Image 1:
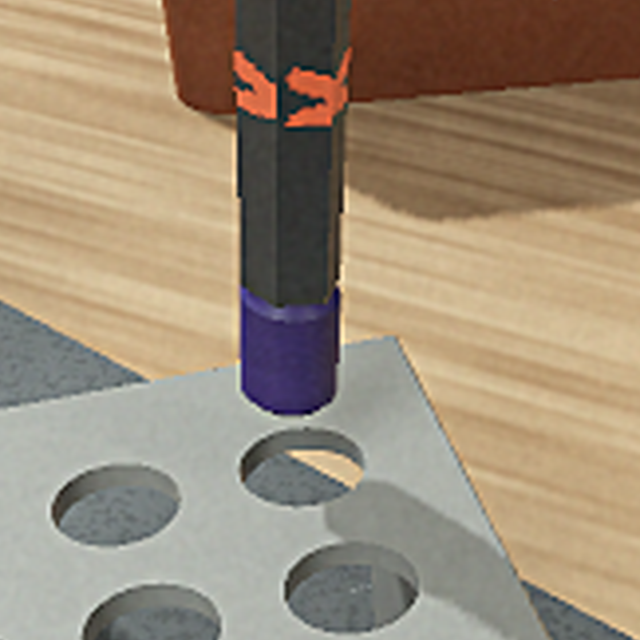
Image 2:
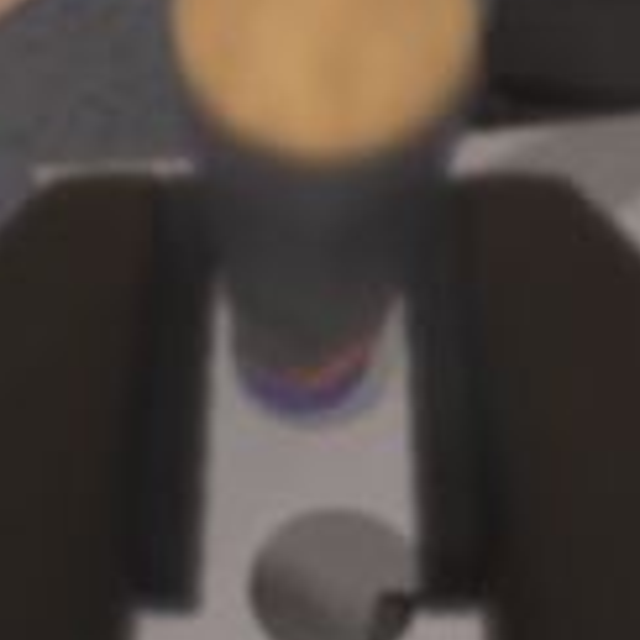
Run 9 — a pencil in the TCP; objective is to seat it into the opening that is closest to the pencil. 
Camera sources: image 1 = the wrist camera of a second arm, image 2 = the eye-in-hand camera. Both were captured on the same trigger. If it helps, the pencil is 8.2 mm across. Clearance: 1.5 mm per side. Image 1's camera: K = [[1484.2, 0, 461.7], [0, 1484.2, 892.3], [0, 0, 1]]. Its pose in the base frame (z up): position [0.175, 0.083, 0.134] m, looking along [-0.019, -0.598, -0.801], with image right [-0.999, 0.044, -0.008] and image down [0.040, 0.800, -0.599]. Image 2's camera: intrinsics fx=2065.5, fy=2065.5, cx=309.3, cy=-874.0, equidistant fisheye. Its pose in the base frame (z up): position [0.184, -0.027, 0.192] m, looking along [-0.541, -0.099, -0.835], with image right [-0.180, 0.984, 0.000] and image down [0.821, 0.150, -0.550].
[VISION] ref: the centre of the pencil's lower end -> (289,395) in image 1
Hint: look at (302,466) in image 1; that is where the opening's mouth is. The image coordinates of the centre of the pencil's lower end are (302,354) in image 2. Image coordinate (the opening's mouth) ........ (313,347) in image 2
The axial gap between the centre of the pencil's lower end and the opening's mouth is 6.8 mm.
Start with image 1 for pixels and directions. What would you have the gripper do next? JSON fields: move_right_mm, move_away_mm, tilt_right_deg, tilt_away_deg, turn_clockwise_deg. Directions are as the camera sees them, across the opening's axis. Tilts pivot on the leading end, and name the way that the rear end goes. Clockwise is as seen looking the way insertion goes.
{"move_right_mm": 0.4, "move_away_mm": -0.7, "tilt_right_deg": -6, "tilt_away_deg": 0, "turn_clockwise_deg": 0}
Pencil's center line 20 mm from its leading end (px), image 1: (291,161)
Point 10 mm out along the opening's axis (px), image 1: (291,366)
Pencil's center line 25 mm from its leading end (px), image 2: (305,307)
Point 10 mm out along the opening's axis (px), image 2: (313,349)
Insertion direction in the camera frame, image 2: [0.00, 0.55, 0.84]
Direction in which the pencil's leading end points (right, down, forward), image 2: [-0.01, 0.64, 0.77]
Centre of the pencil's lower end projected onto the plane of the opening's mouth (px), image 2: (302,353)
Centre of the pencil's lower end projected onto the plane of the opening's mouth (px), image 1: (297,461)
